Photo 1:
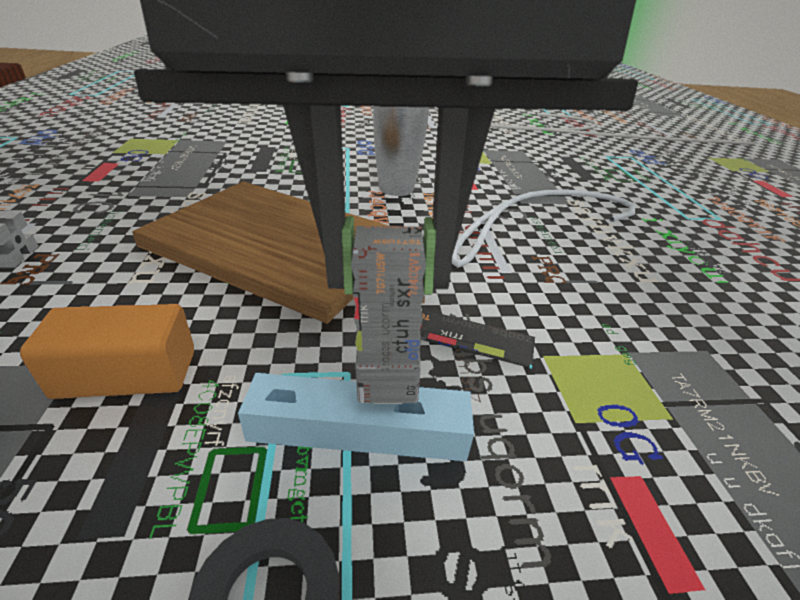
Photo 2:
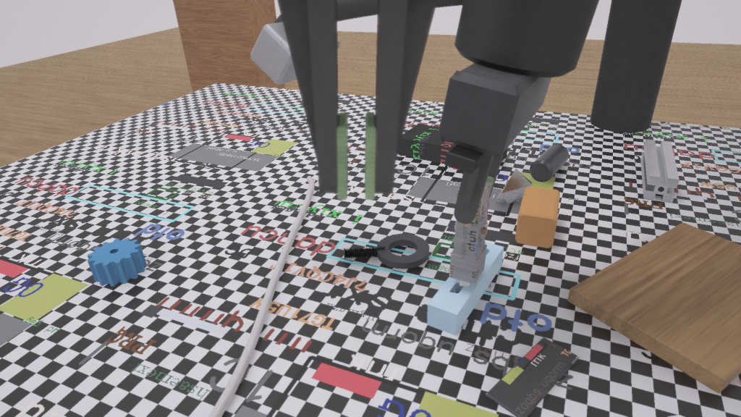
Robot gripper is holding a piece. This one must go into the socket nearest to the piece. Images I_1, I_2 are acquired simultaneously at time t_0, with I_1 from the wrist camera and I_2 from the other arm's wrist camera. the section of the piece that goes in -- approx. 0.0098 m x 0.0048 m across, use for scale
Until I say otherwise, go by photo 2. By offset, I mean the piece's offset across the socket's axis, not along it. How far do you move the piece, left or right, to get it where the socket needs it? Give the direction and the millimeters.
4.8 mm left

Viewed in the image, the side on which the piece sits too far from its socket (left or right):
Right

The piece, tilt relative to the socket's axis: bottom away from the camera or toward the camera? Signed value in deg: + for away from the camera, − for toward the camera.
-2

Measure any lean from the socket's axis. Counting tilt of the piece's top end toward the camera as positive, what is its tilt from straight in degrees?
-2°

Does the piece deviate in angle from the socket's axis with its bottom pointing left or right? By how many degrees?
1° left

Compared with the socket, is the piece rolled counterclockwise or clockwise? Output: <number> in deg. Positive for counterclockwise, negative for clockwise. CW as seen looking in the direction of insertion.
4

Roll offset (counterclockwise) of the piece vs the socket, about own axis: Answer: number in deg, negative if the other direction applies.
4

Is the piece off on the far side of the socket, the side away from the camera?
Yes
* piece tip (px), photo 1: (387, 398)
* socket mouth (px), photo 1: (409, 407)
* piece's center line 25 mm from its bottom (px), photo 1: (388, 342)
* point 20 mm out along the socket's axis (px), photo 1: (414, 363)
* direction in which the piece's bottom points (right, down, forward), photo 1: [-0.02, 0.80, 0.61]
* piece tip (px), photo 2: (466, 282)
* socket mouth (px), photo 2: (457, 288)
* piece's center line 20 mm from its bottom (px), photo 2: (468, 252)
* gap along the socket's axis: 0.3 mm
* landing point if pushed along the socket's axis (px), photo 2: (466, 282)
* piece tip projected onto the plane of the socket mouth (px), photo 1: (387, 399)
